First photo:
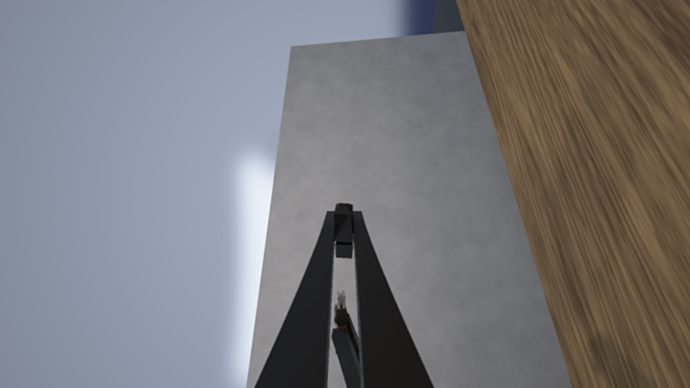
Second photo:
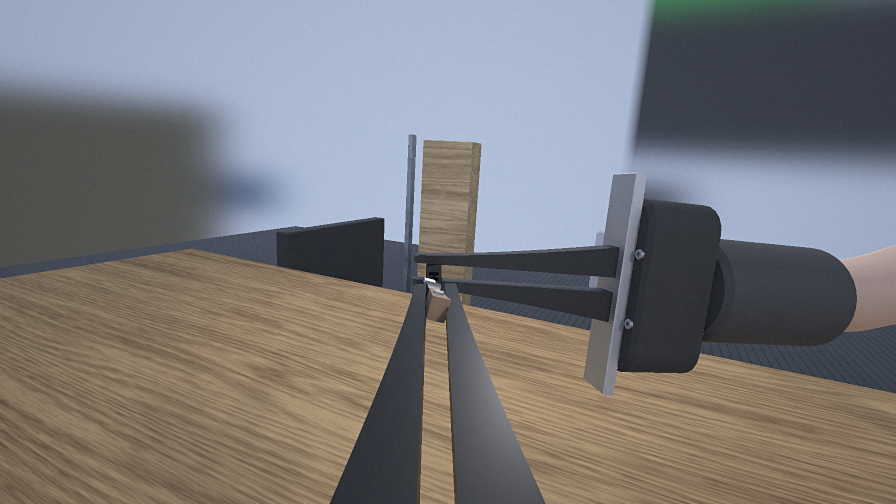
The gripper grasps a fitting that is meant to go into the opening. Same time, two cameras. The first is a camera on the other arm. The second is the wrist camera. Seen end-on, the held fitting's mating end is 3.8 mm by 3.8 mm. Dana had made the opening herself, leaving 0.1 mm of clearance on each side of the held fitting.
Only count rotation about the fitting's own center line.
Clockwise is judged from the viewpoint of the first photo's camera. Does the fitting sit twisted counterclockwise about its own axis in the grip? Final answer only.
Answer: yes
